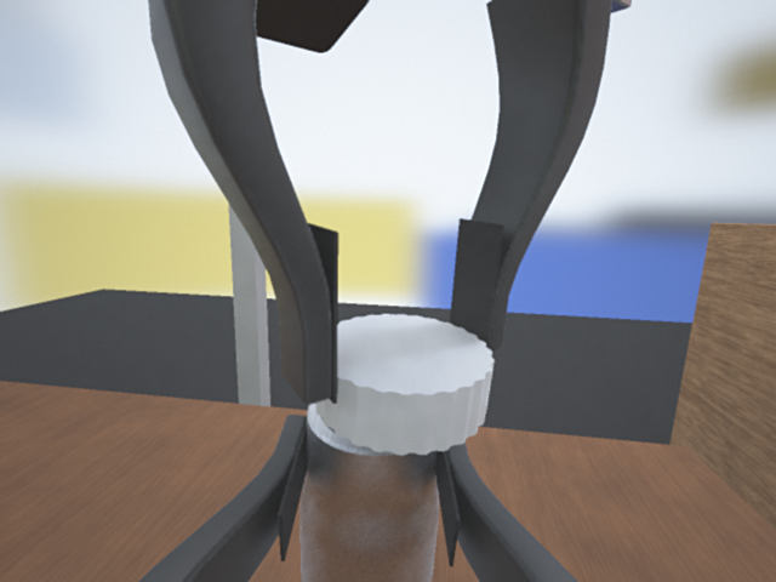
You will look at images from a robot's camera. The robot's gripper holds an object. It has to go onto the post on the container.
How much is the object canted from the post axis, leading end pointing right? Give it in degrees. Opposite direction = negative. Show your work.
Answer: Leading end at (399, 395)
10 mm back along its center line: (402, 363)
If it were straight, that would be at (401, 363)
The difference has a component of 0.4 px right
At about 3.71 px/mm, that's 0.4 / 3.71 = 0.1 mm
Its rear end leans asin(0.1 / 10) = 1° that way, so its leading end points left
So: -1

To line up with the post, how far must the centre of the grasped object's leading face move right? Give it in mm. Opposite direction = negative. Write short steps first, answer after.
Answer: Leading end at (399, 395), post at (374, 407)
Gap along the axis ≈ 11.5 mm
Pushed straight on, it lands at (397, 431)
Its miss has a component of 24.1 px right
Scale that way ≈ 3.35 px/mm
Offset = 24.1 / 3.35 = 7.2 mm
So: -7.2

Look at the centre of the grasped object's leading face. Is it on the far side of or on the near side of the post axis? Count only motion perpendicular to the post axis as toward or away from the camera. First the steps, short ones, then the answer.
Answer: Leading end at (399, 395), post at (374, 407)
Gap along the axis ≈ 11.5 mm
Pushed straight on, it lands at (397, 431)
Its miss has a component of 21.8 px to the near side
Scale that way ≈ 2.01 px/mm
Offset = 21.8 / 2.01 = 10.8 mm
So: near side

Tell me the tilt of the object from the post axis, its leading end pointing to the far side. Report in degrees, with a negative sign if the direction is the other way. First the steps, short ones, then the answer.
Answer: If it were straight, the object would be seen about 58° from end-on
It's seen about 58° from end-on
Its rear end leans 58 - 58 = 0°
So: 0

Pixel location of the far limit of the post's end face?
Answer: (377, 376)

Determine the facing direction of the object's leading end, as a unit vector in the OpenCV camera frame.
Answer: [-0.06, 0.95, 0.30]
